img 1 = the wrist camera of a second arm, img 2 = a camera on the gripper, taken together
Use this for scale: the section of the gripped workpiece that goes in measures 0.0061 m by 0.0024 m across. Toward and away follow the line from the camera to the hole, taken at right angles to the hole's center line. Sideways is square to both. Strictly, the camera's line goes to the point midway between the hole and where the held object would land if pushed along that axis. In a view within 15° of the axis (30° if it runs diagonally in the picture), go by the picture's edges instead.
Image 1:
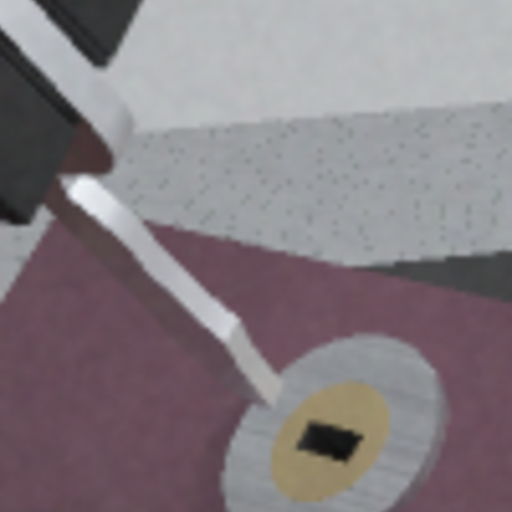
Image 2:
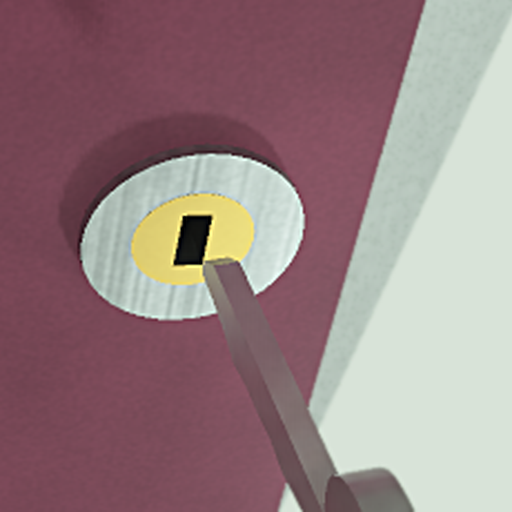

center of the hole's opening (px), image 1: [329, 441]
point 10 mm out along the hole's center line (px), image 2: [218, 317]
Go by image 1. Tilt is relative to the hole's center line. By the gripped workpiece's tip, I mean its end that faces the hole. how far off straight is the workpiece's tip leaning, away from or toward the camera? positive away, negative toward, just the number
-4°
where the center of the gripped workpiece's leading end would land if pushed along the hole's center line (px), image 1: [309, 433]
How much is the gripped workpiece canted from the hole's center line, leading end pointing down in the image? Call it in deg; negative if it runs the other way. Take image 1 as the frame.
2
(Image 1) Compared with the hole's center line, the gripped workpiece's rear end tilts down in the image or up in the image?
up
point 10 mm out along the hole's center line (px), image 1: [265, 379]
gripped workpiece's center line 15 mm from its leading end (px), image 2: [269, 387]
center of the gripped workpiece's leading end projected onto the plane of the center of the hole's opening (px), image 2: [199, 220]
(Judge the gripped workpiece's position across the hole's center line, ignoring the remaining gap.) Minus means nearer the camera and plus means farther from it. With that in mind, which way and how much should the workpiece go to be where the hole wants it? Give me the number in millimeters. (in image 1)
-3 mm
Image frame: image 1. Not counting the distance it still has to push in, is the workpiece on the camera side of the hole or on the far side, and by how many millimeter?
On the far side, 3 mm.
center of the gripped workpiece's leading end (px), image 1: [270, 394]
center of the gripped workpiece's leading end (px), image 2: [215, 266]
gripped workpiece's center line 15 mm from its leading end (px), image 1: [167, 287]
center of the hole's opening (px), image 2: [192, 240]
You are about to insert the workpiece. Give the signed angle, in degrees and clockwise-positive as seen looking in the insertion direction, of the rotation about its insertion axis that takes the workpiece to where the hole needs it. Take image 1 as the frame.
+7°
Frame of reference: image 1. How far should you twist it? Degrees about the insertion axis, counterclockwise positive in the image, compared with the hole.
-7
